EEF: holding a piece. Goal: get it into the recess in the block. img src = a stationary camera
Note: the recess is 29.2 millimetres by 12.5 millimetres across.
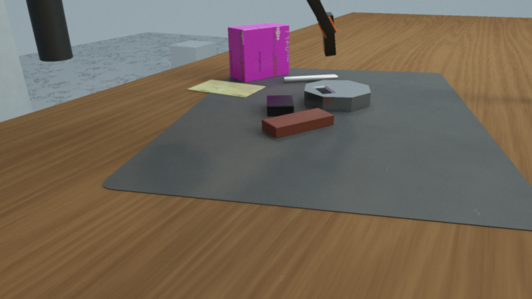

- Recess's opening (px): [324, 89]
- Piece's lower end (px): [329, 53]
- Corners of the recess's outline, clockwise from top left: [314, 86], [324, 85], [334, 92], [323, 93]
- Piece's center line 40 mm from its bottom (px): [326, 14]
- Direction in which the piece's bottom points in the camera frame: [0.14, 0.90, 0.42]
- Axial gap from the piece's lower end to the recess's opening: 41.5 mm
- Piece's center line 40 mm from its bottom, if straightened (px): [331, 13]
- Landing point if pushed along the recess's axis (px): [327, 91]

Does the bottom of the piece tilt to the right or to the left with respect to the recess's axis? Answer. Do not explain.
Right

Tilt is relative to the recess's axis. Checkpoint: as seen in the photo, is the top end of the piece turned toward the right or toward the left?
left

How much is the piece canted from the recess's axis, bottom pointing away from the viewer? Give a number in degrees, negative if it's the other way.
2.3

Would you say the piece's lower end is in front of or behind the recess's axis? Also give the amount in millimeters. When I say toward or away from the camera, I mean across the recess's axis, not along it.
Hard to tell from this view: probably between 21.0 mm in front and 3.0 mm in front. I'd look again from closer, or from another side.

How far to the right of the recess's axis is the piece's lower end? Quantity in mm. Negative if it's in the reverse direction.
4.3

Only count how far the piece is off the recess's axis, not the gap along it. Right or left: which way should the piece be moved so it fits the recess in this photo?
left

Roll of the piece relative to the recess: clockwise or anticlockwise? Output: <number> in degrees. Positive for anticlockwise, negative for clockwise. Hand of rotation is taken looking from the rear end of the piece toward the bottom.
-18.2
